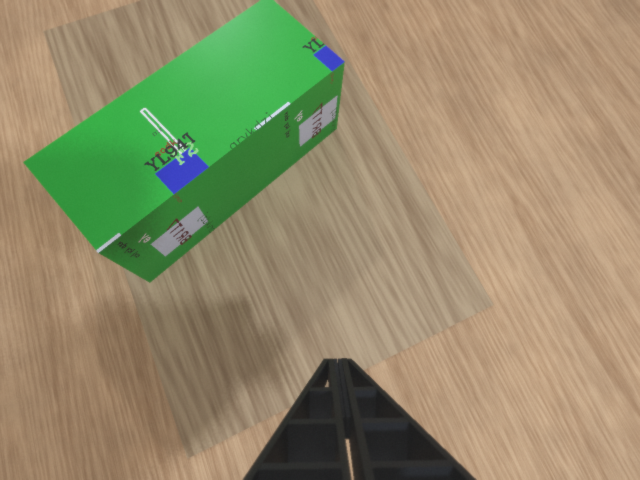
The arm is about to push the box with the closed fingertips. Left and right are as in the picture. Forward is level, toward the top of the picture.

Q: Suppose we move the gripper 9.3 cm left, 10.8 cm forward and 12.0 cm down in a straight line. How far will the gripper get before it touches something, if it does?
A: About 16.0 cm
